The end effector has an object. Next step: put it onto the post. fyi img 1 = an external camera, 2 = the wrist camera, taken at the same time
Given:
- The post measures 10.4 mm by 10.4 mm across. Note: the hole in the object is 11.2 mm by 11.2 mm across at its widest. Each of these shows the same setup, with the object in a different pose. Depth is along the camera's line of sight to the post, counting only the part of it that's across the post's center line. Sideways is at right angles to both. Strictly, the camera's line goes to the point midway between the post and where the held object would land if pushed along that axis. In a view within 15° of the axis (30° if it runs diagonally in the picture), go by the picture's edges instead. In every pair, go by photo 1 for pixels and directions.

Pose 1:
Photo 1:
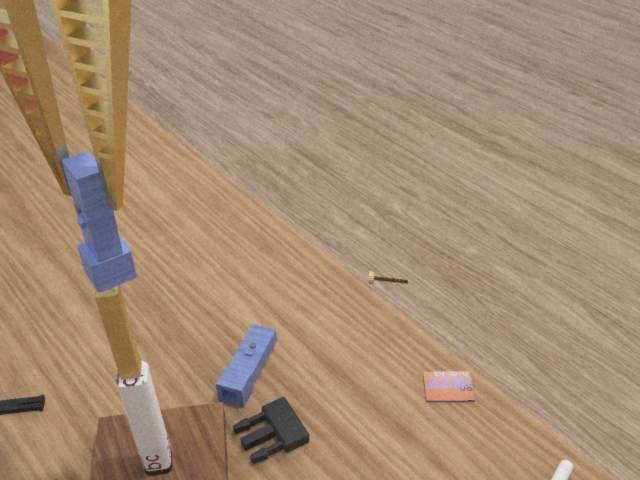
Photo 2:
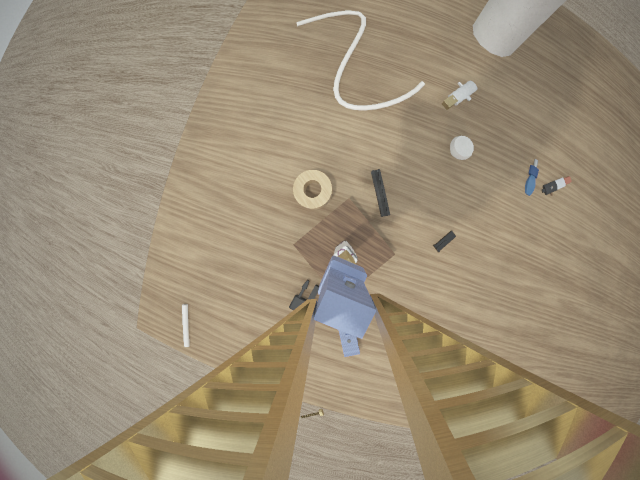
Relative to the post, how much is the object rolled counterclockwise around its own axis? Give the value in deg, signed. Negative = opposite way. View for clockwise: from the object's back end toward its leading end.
27

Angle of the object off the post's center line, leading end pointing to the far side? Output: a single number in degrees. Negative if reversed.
-2

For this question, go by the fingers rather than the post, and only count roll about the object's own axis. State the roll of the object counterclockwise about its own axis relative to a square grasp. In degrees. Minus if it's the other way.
-29
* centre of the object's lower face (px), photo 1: (110, 274)
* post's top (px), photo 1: (105, 285)
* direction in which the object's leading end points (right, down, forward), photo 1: [0.02, 0.79, 0.61]

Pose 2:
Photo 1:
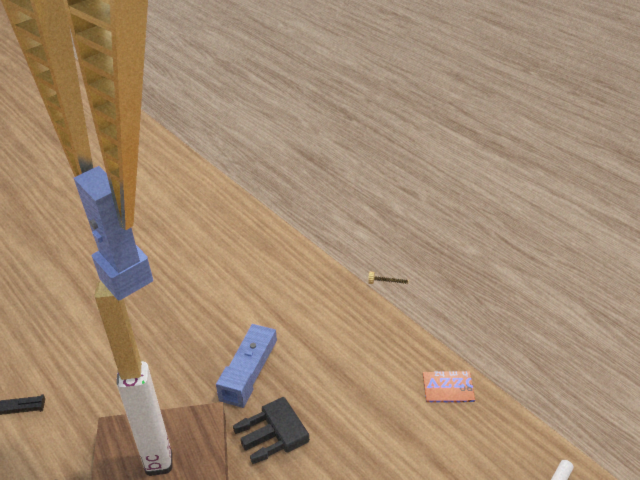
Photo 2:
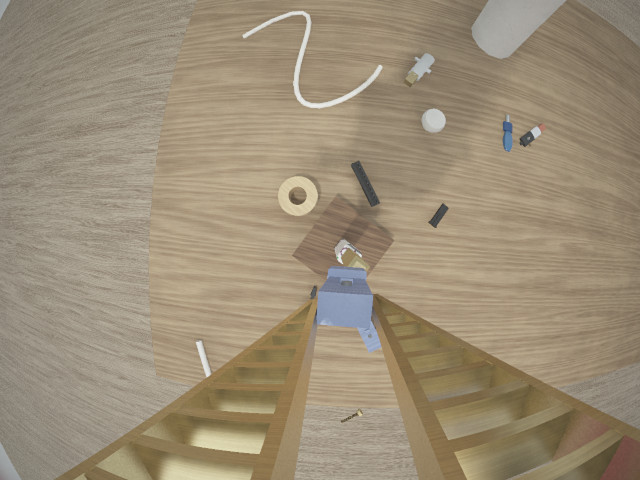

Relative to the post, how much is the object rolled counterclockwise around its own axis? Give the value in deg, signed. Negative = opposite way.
33

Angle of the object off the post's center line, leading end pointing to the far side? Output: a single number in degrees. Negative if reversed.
5

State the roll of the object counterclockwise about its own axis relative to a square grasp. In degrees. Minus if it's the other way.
-9
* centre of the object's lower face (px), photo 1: (126, 279)
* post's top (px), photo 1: (105, 285)
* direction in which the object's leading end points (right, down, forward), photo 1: [0.01, 0.70, 0.71]
